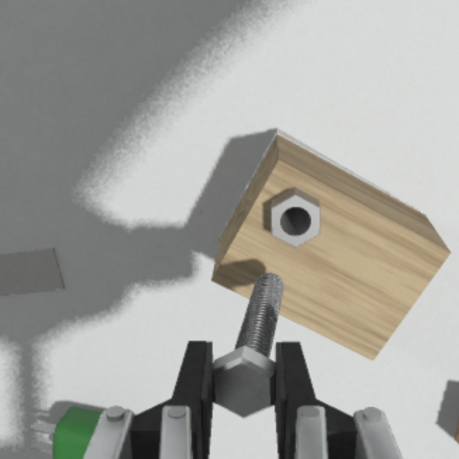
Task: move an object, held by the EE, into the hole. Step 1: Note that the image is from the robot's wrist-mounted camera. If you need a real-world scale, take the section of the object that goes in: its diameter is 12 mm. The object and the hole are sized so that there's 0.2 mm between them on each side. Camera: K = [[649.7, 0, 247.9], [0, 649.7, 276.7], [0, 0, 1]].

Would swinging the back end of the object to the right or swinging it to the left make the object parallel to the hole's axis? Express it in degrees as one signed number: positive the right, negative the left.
6
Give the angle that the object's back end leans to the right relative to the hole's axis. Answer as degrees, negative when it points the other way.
-6
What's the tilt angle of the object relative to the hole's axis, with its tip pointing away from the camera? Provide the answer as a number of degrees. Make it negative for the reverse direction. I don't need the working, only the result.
1
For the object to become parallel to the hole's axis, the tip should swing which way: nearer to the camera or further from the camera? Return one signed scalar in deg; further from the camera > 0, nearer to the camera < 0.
-1
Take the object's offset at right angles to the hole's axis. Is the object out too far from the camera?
Yes
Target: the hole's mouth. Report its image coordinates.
[295, 221]
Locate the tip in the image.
[269, 285]
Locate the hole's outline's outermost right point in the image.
[311, 220]
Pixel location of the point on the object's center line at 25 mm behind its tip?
[262, 313]
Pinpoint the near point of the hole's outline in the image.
[295, 206]
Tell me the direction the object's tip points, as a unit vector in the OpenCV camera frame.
[0.14, -0.39, 0.91]
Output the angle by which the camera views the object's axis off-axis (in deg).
25
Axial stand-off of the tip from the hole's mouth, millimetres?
8.2 mm
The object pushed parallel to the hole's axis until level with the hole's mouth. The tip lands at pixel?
[269, 277]
